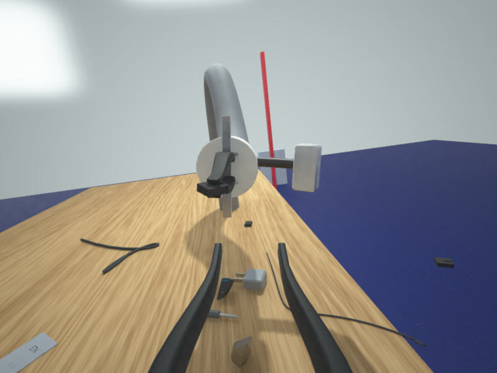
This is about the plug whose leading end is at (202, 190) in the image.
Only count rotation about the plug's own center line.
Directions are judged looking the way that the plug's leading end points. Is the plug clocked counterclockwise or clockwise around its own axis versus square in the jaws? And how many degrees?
counterclockwise, 9 degrees
